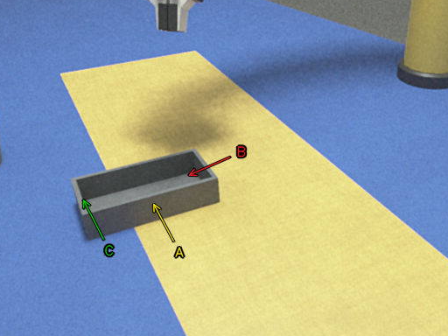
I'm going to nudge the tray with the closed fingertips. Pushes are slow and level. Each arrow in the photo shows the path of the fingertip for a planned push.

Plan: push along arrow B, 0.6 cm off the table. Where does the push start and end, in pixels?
From (230, 157) to (189, 175)

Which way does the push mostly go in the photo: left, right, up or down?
left

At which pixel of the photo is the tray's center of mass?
(147, 194)

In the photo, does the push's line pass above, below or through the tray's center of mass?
Through it

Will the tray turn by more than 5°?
No
